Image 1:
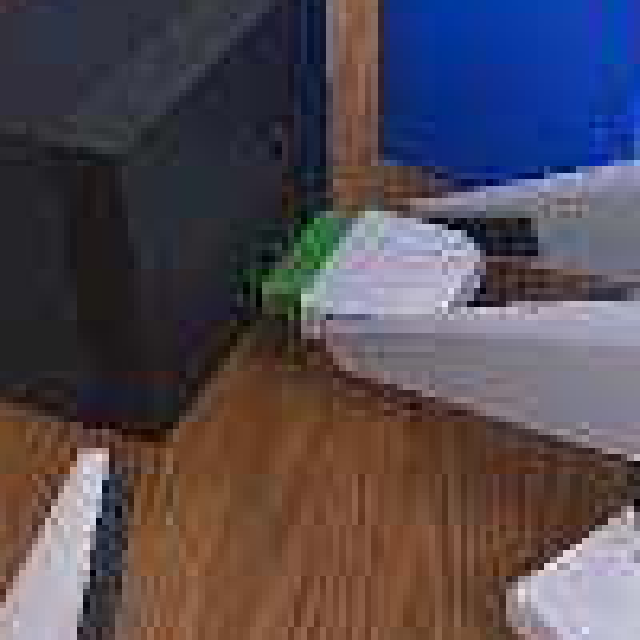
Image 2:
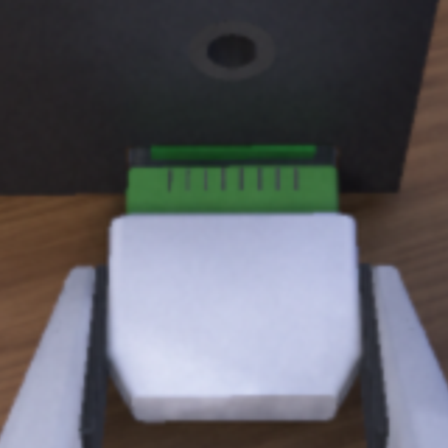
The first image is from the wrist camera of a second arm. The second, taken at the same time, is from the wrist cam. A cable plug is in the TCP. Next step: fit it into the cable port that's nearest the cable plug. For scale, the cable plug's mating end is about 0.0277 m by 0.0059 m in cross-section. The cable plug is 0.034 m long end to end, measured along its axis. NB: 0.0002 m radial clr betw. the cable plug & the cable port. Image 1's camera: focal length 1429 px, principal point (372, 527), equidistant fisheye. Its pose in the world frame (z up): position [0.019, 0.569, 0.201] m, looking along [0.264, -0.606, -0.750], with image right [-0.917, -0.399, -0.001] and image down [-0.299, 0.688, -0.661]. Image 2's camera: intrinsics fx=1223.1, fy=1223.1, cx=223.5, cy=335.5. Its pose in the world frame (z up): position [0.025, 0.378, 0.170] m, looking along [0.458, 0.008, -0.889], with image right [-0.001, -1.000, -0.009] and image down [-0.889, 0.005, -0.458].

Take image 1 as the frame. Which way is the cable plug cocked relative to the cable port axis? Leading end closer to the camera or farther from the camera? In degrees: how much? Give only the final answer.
0°
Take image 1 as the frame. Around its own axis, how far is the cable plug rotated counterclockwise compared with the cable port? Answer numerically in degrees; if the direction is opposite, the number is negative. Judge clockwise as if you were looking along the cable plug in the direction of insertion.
0
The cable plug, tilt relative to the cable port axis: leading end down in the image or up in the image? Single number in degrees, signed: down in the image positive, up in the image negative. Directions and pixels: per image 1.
0
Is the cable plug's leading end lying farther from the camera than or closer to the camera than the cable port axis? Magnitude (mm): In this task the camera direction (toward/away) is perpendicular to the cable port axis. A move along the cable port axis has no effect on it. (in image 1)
0.0 mm
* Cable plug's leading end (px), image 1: (292, 258)
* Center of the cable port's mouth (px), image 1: (278, 254)
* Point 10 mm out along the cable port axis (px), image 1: (326, 267)
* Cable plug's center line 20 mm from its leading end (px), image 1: (390, 284)
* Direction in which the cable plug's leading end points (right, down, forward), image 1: [-0.92, -0.30, 0.26]
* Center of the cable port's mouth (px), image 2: (232, 159)
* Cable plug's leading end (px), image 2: (232, 178)
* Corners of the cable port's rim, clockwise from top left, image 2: (127, 146), (337, 145), (334, 172), (131, 174)
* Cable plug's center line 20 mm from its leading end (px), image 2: (233, 308)
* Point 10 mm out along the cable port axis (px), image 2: (233, 222)
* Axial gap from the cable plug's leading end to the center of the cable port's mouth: 3.0 mm
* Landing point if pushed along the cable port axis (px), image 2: (232, 160)
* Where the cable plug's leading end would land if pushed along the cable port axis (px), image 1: (278, 254)
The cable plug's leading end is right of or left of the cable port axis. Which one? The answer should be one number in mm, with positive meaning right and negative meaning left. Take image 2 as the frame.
0.0
